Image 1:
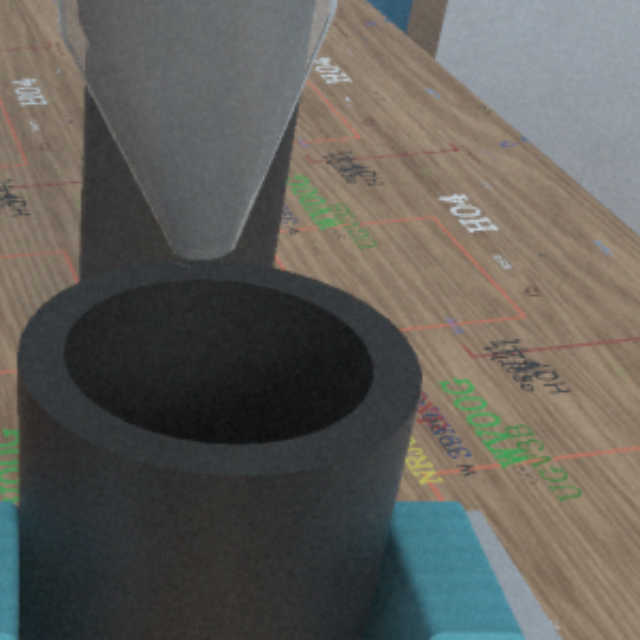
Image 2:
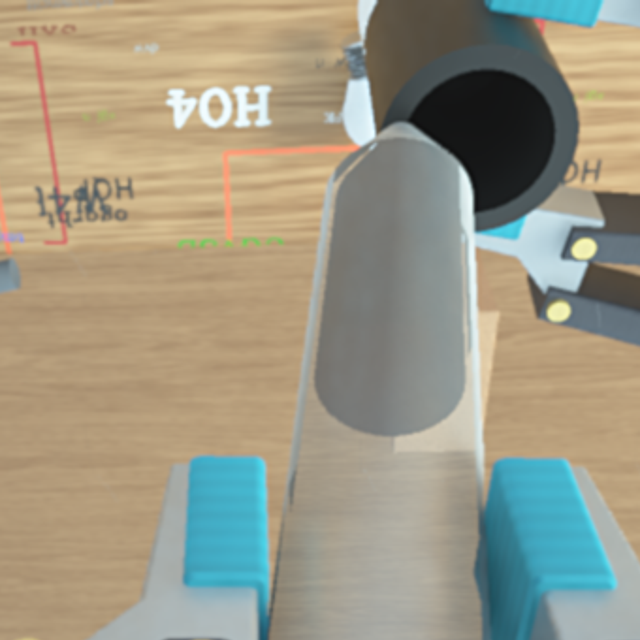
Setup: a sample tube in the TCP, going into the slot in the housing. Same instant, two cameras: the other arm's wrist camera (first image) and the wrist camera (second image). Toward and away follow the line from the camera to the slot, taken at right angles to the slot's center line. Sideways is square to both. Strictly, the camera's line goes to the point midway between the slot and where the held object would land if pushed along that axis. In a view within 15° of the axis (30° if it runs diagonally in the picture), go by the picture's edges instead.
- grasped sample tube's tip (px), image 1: (203, 246)
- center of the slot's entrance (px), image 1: (216, 354)
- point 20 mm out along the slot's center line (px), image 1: (241, 132)
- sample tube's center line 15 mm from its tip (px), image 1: (198, 87)
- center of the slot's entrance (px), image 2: (477, 144)
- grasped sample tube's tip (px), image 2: (400, 138)
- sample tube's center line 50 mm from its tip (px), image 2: (391, 315)
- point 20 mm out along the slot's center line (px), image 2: (493, 195)
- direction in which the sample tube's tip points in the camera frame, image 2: [0.14, -0.70, 0.70]
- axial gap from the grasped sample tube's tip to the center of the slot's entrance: 3.1 mm
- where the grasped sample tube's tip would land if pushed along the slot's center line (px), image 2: (399, 130)
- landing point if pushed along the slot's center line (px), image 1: (201, 275)
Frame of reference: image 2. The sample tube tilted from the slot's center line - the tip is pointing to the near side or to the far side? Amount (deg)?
near side, 4 deg
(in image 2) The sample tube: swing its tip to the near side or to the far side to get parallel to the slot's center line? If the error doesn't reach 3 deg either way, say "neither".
far side
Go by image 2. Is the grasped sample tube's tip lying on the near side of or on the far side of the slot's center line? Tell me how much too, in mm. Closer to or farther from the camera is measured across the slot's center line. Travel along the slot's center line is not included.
near side, 6.8 mm
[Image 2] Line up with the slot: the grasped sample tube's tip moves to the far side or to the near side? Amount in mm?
far side, 6.8 mm
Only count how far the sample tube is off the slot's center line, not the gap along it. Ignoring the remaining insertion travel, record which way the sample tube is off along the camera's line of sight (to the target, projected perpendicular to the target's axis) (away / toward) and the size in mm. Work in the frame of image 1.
Away, 13.9 mm
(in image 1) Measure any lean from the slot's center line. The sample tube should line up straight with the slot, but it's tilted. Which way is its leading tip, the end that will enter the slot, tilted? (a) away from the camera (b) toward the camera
b
